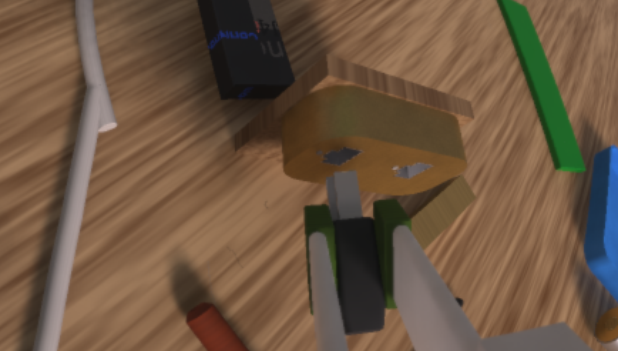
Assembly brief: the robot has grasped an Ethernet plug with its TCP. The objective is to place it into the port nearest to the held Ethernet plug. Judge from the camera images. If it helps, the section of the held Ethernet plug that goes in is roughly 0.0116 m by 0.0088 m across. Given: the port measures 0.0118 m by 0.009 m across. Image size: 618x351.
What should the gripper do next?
Twist the Ethernet plug 33 deg clockwise, as seen from its rear end. Then guide it straight in.
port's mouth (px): [341, 156]
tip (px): [343, 177]
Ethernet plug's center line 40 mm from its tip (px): [360, 308]
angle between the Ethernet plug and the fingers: 55 deg
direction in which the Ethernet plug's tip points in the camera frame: [-0.09, -0.83, 0.55]
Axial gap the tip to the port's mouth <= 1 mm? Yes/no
no
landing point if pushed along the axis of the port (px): [341, 156]
